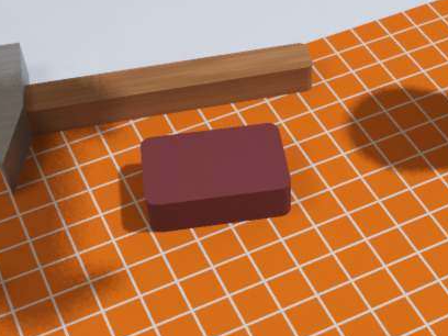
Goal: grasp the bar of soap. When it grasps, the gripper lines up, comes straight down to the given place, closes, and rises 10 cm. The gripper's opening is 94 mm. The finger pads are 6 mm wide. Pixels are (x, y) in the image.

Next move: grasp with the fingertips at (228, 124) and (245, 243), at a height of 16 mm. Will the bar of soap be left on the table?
No.
